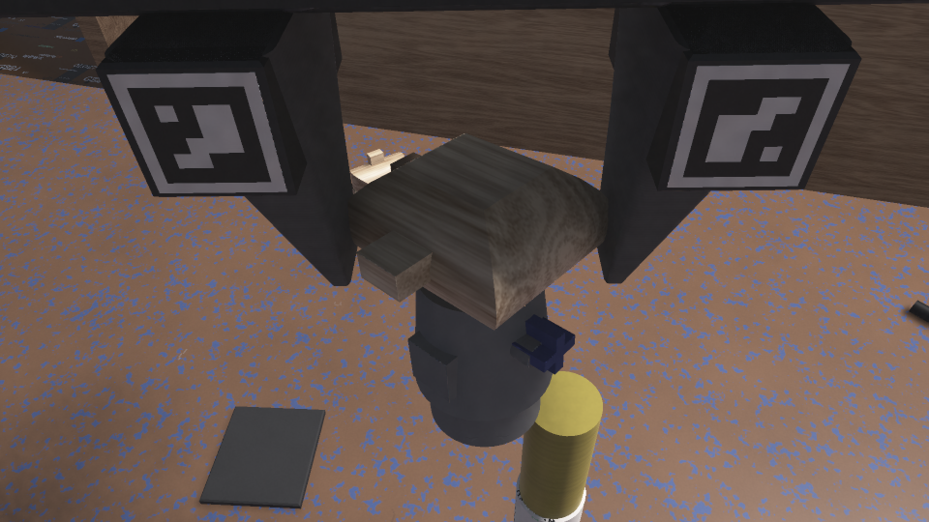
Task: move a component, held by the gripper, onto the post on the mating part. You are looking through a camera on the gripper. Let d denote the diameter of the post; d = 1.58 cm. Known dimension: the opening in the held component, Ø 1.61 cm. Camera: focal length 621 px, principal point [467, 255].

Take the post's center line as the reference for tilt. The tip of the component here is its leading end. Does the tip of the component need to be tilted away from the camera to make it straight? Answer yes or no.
yes

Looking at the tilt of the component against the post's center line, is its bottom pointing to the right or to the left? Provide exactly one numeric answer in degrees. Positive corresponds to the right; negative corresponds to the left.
3

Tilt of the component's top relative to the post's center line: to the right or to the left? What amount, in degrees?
3° left

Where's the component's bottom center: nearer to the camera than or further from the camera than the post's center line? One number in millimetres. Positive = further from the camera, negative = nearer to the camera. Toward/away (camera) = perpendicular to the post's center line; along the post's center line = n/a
-2.7
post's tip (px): [564, 402]
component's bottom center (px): [485, 401]
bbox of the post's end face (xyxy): [526, 371, 602, 436]
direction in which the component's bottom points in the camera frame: [0.05, 0.79, 0.61]
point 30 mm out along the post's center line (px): [579, 305]
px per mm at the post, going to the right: 4.9
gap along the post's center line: 1.3 mm
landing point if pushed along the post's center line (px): [485, 404]
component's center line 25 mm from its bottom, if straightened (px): [485, 321]
